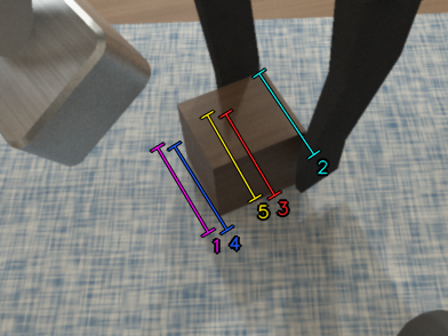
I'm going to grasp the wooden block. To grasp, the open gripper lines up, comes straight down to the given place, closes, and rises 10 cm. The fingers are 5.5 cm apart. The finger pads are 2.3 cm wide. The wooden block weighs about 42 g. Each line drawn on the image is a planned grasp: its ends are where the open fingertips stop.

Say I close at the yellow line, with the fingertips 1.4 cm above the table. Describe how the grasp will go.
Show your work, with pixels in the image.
Open fingertips: [207, 114] and [255, 198]
Way in: clear.
The fingers overlap it by 2.6 cm from their tips.
Width at the pads: 3.9 cm
Once gripped, the pads press on it head-on.
Weight: about 42 g
Center of mass: [241, 144], 0.6 cm horizontally from the middle of where it's gripped
The pads can hold that.
Answer: It's held firmly, and lifts cleanly.
